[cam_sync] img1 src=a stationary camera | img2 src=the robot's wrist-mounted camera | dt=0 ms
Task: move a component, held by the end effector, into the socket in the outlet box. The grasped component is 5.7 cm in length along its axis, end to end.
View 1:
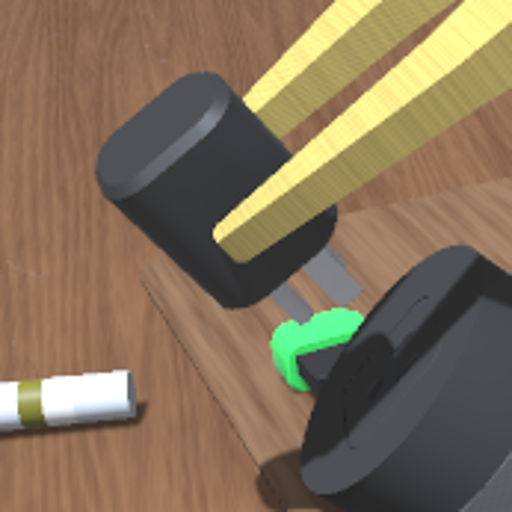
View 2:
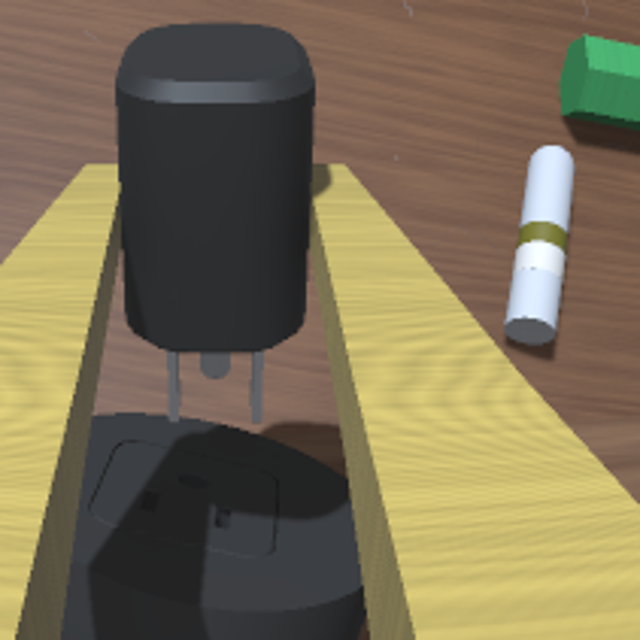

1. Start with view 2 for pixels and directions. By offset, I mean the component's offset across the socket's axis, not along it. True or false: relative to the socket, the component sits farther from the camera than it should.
False

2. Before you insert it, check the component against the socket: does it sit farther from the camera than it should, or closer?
Closer

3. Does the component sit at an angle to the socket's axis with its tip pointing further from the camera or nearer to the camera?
further

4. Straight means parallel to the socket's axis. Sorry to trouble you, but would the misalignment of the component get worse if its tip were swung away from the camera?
Yes

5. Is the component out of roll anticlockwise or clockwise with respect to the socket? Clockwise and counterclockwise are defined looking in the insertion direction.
anticlockwise

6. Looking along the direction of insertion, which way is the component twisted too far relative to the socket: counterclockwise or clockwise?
counterclockwise

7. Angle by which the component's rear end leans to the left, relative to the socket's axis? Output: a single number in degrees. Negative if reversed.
11

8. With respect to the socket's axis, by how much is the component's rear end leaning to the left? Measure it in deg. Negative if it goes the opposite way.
11
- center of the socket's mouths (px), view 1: (390, 371)
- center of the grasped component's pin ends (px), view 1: (326, 300)
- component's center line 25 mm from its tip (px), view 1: (255, 229)
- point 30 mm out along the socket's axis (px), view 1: (282, 301)
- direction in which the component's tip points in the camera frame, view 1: [0.49, 0.59, 0.64]
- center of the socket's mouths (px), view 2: (190, 494)
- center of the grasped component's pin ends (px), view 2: (215, 393)
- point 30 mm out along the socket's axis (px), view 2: (226, 338)
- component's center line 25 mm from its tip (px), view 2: (215, 256)
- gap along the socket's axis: 22.3 mm
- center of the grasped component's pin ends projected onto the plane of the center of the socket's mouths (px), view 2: (187, 510)
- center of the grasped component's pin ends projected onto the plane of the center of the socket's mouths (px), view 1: (405, 352)

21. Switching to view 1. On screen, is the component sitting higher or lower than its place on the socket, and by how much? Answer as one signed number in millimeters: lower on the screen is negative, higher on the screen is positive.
+5.4 mm

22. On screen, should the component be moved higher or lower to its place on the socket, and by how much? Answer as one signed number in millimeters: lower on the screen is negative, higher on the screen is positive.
-5.4 mm
